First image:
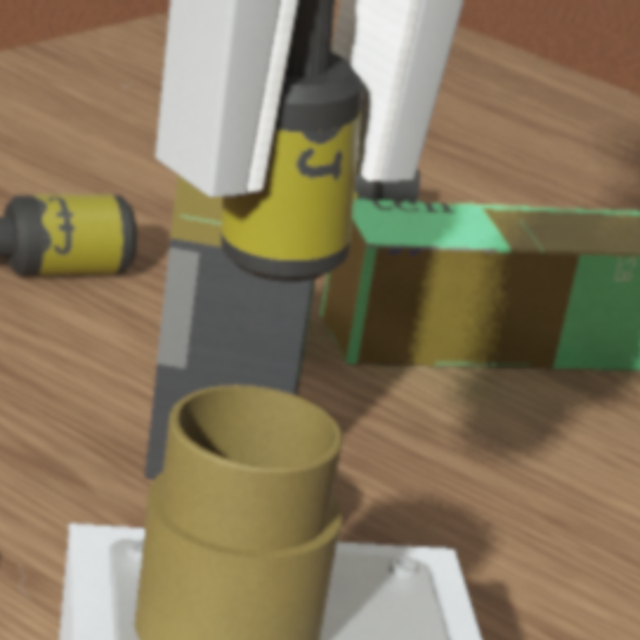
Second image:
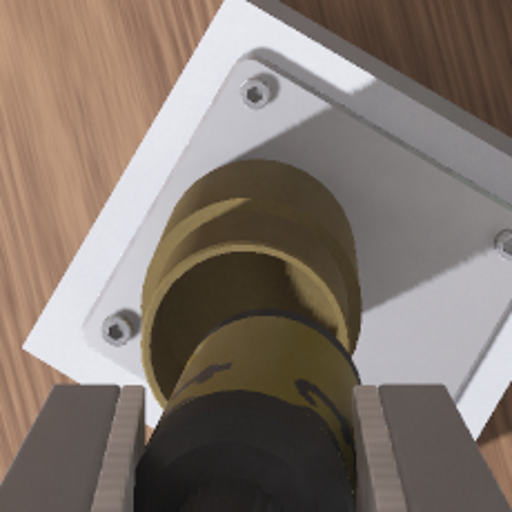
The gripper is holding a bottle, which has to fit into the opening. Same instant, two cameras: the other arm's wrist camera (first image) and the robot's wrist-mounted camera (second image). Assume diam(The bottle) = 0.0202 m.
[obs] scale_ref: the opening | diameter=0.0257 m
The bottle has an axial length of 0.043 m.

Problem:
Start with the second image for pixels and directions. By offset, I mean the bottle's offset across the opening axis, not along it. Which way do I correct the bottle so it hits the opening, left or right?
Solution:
left

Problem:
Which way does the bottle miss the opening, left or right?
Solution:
right

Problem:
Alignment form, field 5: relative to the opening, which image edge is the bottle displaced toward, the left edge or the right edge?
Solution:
Right edge

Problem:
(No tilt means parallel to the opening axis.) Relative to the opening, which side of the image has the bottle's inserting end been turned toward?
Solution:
Right

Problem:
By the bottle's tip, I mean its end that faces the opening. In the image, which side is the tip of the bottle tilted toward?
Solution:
Right

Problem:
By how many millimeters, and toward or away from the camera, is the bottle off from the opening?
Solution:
5 mm toward the camera.
